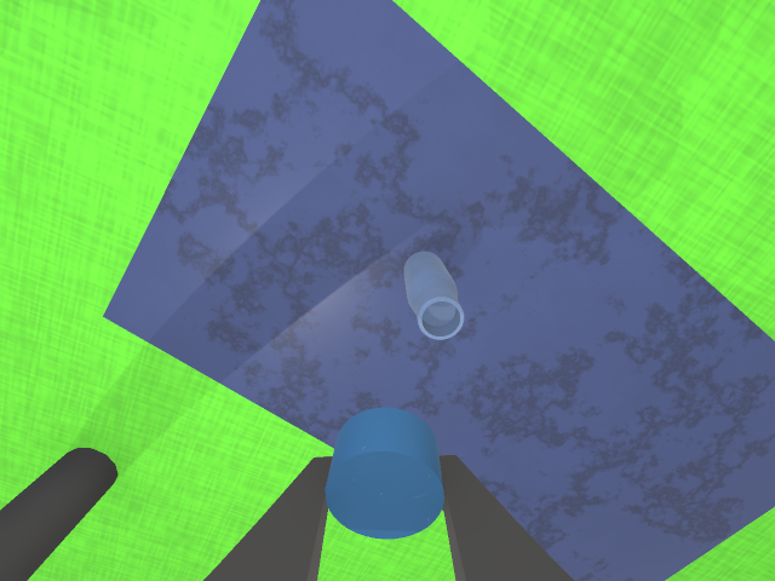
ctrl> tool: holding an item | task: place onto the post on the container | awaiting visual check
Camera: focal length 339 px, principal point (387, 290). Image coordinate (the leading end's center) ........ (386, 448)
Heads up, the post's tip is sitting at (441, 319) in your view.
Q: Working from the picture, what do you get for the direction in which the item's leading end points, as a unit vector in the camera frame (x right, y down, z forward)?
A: [0.03, -0.34, 0.94]
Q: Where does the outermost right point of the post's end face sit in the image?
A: (464, 315)
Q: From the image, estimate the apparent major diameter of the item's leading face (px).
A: 101 px
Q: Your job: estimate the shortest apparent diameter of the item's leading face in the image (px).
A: 79 px
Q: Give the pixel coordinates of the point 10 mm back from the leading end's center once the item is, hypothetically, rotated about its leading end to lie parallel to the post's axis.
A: (386, 482)
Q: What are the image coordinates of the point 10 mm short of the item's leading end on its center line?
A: (384, 482)
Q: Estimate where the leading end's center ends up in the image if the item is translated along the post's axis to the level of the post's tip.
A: (388, 335)
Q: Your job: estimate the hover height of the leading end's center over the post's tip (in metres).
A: 0.0639 m
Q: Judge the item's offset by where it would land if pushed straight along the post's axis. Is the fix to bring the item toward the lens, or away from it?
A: Toward the lens, 3.9 mm.
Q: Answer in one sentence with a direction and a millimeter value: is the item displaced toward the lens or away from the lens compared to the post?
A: It is displaced 3.9 mm away from the lens.
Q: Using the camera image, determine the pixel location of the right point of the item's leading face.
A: (437, 442)
